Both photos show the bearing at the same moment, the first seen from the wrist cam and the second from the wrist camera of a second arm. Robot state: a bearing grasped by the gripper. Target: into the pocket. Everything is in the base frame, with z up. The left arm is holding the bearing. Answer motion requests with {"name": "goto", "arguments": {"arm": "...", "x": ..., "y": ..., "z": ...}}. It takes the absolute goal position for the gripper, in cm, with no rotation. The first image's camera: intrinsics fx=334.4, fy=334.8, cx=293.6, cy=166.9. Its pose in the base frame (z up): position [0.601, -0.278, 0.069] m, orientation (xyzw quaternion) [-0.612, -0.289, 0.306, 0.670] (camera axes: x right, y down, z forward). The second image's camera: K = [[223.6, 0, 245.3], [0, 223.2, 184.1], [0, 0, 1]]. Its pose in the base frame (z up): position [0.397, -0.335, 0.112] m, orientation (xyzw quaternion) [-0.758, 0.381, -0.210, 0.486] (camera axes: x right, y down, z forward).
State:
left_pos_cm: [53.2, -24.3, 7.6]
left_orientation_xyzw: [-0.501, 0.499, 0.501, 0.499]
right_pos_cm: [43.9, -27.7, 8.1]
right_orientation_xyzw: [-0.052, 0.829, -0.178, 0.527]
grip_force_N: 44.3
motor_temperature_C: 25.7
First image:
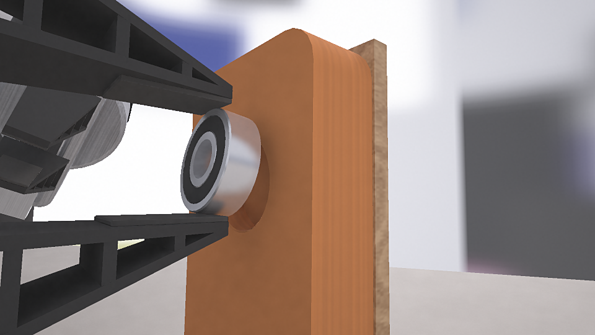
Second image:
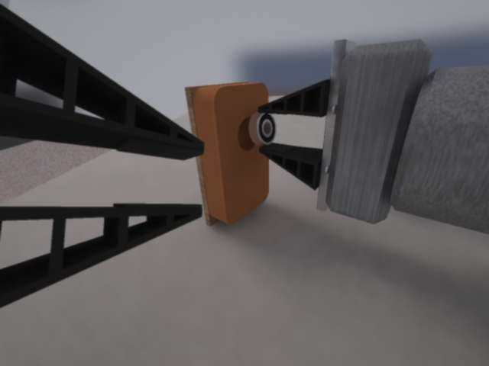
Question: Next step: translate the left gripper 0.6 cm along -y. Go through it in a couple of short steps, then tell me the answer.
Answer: Now at [53.2, -24.3, 7.6]
Move by [0.0, -0.6, 0.0]
x: 53.2 + 0.0 = 53.2
y: -24.3 - 0.6 = -24.9
z: 7.6 + 0.0 = 7.6
Answer: {"name": "goto", "arguments": {"arm": "left", "x": 53.2, "y": -24.9, "z": 7.6}}

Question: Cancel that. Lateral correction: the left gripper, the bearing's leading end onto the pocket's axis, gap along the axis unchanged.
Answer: {"name": "goto", "arguments": {"arm": "left", "x": 52.7, "y": -24.3, "z": 7.2}}
